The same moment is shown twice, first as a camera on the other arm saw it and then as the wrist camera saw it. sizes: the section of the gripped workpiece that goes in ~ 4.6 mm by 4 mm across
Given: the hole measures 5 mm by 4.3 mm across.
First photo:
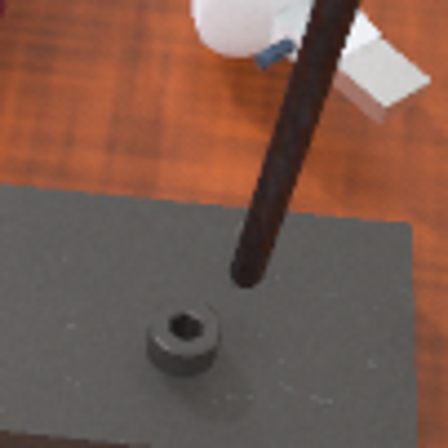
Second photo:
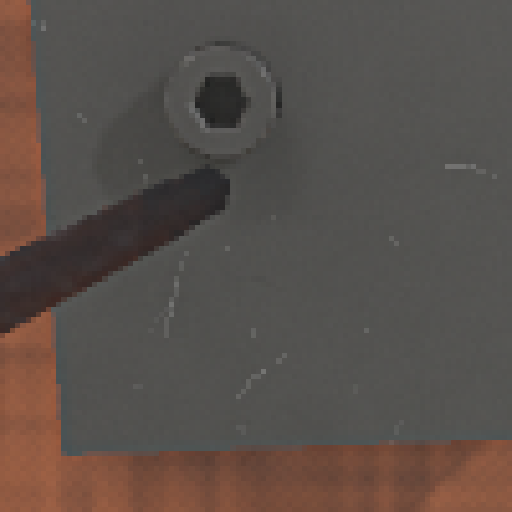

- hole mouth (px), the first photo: [186, 325]
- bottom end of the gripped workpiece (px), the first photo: [245, 276]
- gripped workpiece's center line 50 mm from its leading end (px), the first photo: [320, 51]
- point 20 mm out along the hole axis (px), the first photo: [209, 234]
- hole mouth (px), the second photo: [220, 104]
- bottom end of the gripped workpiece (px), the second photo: [207, 190]
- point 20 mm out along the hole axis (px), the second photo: [201, 129]
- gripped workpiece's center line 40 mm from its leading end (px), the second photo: [56, 267]
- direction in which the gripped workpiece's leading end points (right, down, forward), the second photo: [0.22, -0.24, 0.95]
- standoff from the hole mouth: 12.7 mm
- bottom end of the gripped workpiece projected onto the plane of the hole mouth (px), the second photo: [219, 171]
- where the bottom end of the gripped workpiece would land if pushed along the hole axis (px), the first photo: [229, 332]
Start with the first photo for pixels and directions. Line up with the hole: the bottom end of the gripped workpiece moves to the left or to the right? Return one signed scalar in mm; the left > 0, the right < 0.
5.9
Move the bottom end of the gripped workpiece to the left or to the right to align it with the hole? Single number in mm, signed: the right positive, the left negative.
-5.9
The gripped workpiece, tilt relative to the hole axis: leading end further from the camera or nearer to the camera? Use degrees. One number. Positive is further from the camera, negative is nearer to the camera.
10
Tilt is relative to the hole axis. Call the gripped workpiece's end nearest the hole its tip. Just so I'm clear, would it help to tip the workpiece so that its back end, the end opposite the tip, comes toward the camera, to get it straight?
No
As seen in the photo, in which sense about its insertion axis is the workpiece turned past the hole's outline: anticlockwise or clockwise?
anticlockwise
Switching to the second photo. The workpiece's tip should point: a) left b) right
a
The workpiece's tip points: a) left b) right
b
